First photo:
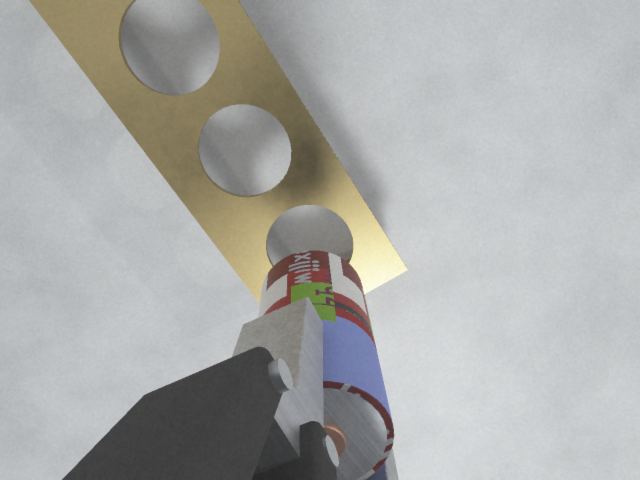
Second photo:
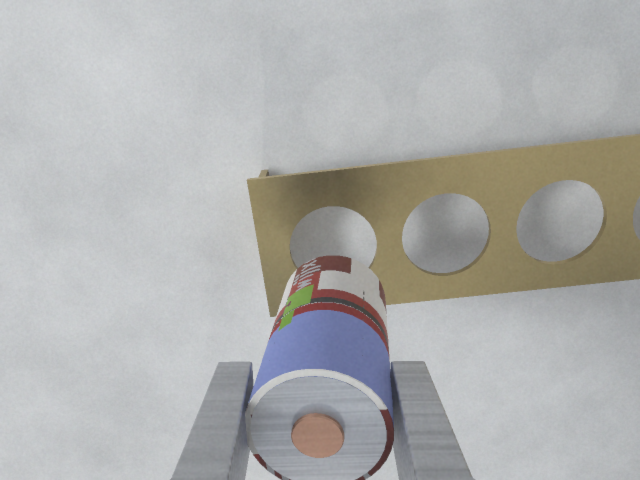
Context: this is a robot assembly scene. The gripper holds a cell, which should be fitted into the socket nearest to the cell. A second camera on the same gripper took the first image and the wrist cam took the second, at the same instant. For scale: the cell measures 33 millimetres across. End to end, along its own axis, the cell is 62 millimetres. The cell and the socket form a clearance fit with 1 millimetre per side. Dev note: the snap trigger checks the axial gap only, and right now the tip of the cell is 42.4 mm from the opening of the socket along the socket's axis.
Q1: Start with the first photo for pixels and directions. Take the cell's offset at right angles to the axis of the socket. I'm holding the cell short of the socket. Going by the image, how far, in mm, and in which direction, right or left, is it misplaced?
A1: 1.6 mm, right

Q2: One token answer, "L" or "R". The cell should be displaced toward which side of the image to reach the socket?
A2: L

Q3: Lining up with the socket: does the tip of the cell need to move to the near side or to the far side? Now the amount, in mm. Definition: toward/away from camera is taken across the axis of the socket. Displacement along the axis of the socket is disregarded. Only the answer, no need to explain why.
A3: 0.2 mm to the far side

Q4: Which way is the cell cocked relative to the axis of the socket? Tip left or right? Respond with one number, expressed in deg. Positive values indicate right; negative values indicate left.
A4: -2

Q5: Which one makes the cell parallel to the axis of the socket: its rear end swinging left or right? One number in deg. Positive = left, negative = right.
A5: 2

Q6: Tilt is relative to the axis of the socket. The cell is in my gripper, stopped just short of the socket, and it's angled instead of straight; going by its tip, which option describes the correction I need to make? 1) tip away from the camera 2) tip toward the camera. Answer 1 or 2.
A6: 1

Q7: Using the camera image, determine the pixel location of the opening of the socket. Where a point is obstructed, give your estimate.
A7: (309, 246)

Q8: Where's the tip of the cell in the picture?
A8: (312, 295)

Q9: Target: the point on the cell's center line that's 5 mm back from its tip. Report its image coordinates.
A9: (312, 303)

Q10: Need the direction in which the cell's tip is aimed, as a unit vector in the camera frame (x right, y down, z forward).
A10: [-0.04, -0.43, 0.90]

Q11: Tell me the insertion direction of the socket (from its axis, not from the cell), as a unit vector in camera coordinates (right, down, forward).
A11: [0.00, -0.36, 0.93]

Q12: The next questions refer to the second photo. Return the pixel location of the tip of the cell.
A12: (334, 301)

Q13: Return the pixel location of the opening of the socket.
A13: (333, 248)

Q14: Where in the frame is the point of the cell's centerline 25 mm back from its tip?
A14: (329, 343)

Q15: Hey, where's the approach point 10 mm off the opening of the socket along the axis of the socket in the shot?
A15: (333, 257)

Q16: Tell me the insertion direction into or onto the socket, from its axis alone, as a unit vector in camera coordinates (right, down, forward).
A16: [0.00, -0.36, 0.93]

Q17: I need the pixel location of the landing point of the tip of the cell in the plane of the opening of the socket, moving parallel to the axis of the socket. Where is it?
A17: (331, 251)

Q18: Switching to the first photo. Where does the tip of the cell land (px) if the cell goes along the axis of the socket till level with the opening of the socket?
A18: (313, 246)
